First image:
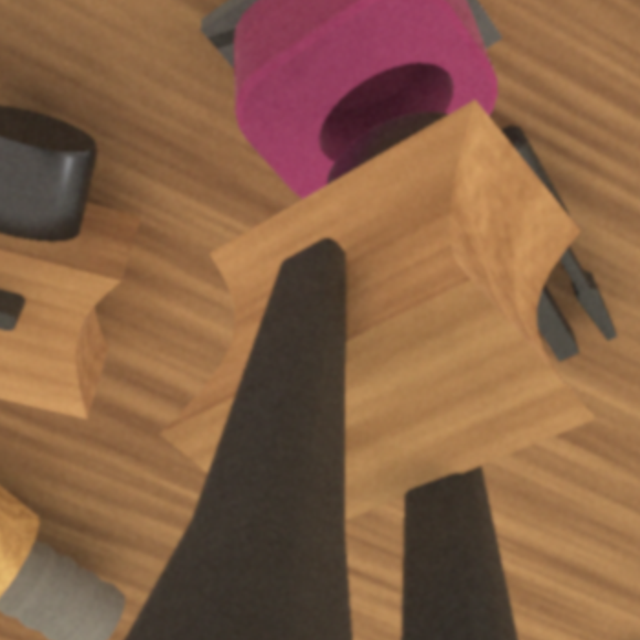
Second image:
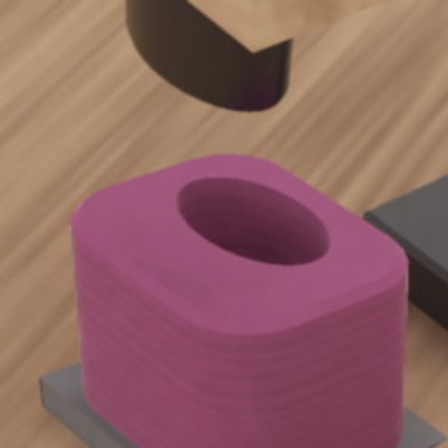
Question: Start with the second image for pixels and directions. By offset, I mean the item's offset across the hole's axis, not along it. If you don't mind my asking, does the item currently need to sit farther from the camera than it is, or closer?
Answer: farther
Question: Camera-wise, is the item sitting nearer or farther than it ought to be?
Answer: nearer
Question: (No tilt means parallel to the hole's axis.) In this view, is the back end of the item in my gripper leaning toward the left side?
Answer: No
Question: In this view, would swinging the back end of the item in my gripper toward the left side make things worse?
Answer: No
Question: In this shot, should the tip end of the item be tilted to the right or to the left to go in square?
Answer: It should be tilted to the right.
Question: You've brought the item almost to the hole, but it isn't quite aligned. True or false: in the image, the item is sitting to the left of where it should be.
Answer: True
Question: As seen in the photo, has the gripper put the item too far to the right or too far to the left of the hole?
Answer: It has put it too far to the left.
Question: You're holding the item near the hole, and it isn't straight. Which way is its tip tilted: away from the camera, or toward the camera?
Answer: away
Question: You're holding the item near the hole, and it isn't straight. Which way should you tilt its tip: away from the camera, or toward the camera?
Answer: toward
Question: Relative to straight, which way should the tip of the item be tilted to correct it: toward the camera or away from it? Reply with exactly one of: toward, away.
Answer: toward
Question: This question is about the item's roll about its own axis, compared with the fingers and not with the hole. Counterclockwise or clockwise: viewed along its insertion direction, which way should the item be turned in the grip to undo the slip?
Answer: It should be turned clockwise in the grip.
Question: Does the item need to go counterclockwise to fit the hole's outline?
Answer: No
